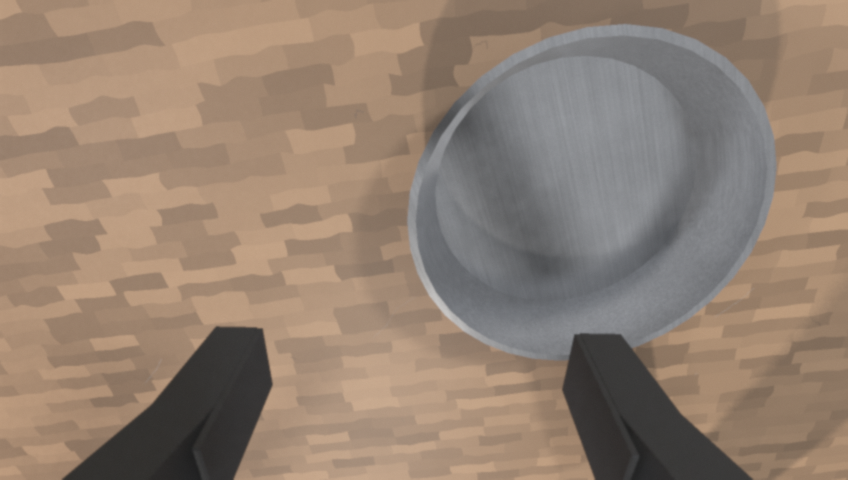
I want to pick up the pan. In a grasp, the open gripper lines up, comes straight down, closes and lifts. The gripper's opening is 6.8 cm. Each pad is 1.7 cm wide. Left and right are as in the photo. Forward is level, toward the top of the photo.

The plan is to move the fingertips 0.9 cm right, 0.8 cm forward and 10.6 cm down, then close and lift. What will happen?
It swings in the fingers, since they grip too far from its center of mass.

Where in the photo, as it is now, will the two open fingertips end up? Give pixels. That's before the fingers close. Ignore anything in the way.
(363, 173) and (519, 177)

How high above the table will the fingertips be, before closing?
2.3 cm

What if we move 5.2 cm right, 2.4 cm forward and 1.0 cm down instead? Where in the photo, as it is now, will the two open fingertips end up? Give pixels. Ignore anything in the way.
(500, 242) and (803, 248)

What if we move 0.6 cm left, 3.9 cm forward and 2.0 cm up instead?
(139, 245) and (606, 255)
